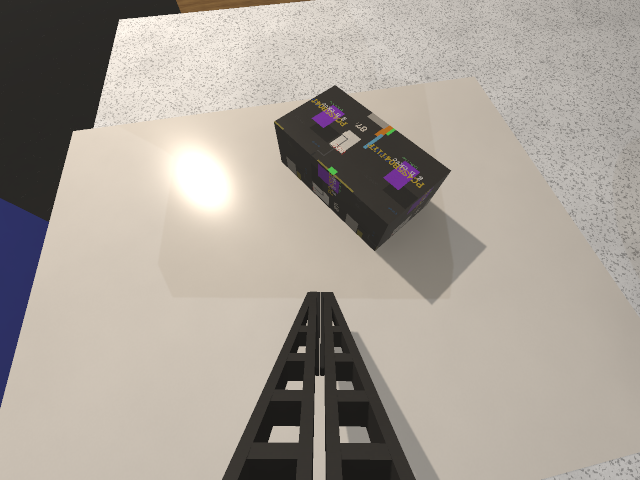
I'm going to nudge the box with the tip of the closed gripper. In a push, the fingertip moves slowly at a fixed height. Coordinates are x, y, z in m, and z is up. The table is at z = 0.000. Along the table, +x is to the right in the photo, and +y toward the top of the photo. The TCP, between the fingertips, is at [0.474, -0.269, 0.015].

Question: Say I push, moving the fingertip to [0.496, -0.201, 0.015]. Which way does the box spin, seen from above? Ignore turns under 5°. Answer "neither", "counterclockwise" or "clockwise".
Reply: counterclockwise
